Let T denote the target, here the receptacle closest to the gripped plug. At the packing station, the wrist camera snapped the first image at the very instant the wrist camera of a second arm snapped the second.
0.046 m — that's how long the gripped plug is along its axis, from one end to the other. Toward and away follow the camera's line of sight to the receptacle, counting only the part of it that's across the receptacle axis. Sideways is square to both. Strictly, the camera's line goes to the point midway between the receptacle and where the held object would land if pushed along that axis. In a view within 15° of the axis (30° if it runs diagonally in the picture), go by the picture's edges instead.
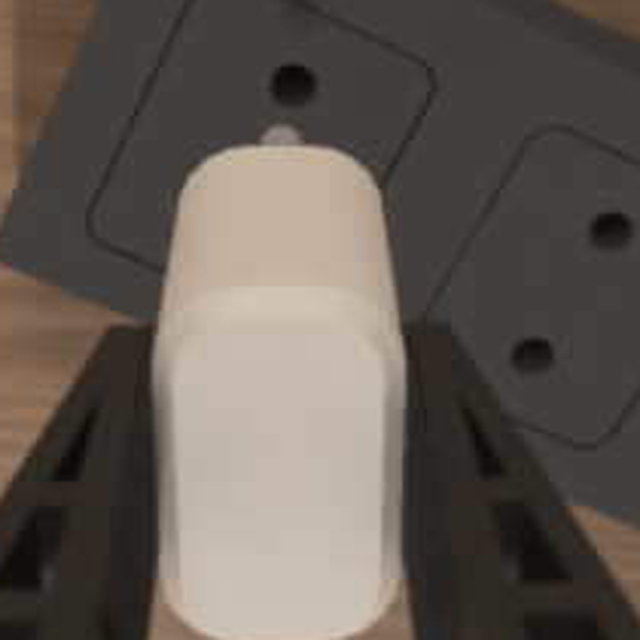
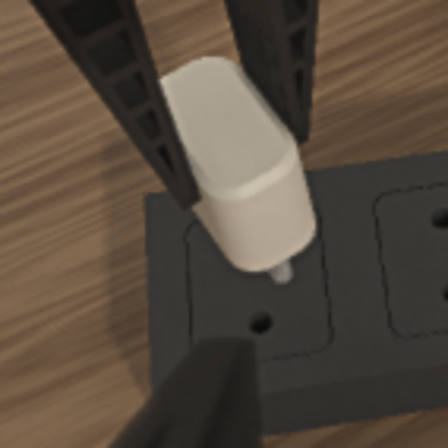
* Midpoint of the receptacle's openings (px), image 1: [257, 155]
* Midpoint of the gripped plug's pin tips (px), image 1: [281, 227]
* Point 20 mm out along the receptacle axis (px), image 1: [255, 227]
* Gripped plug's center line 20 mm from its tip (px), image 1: [280, 320]
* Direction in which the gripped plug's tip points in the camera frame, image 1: [-0.01, -0.38, 0.92]
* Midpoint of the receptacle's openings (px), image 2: [257, 284]
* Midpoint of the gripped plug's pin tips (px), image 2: [258, 242]
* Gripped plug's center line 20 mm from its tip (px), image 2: [243, 193]
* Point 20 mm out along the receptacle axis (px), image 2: [242, 238]
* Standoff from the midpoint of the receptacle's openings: 1.74 cm
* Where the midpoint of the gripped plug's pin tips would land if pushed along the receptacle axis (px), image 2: [271, 281]
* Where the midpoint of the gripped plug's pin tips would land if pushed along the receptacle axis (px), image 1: [281, 164]
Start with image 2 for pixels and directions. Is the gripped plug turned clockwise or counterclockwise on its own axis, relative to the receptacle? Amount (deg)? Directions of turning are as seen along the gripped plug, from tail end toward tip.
26° counterclockwise
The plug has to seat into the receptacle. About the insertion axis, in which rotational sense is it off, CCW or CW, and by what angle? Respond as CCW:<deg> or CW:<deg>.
CCW:26
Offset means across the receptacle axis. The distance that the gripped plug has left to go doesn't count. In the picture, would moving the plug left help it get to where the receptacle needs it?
Yes
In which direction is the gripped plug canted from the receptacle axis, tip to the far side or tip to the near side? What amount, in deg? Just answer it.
1° to the far side
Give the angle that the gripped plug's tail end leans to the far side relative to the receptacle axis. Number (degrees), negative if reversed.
-1
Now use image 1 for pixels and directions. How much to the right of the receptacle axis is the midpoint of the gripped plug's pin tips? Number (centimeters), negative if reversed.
0.28
